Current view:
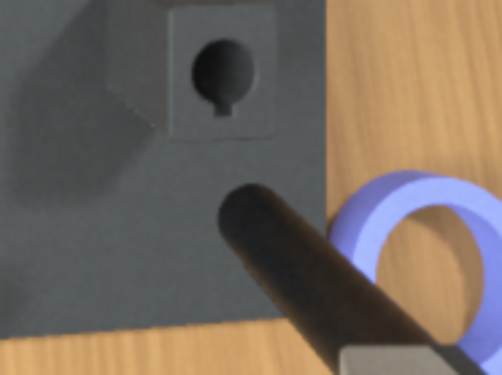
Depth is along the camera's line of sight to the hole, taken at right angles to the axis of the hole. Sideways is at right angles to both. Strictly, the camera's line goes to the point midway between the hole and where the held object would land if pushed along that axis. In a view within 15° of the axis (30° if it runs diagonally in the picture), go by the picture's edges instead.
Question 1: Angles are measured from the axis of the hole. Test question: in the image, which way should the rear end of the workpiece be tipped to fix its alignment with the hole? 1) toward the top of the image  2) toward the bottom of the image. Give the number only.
1

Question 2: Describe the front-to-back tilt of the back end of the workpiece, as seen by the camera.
Leaning toward the camera

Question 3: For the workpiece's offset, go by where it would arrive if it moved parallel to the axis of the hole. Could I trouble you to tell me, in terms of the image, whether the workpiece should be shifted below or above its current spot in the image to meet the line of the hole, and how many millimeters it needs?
Above, 12.7 mm

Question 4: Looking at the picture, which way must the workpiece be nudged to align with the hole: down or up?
Up

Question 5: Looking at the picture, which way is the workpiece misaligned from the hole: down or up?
Down
